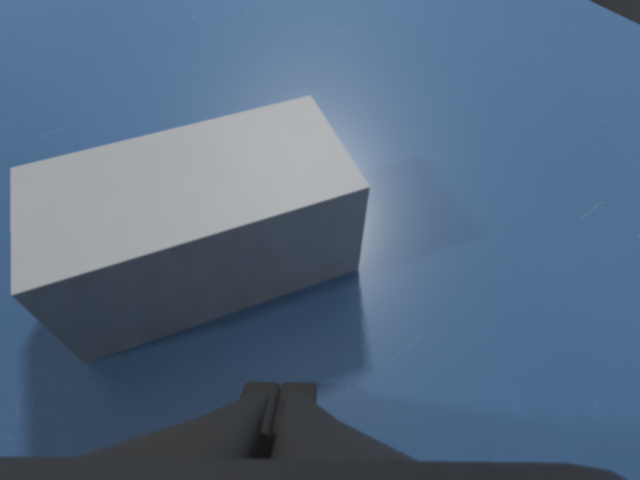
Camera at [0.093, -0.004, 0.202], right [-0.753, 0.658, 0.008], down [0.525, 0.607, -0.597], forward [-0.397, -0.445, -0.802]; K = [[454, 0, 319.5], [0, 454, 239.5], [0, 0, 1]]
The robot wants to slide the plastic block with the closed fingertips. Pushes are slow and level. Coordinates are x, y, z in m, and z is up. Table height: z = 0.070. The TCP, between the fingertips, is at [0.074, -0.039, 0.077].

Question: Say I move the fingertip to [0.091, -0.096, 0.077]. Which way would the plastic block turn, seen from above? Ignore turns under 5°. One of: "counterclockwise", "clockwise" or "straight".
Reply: clockwise

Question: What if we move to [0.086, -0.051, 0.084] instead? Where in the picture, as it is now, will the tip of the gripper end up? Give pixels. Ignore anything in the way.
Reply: [216, 385]
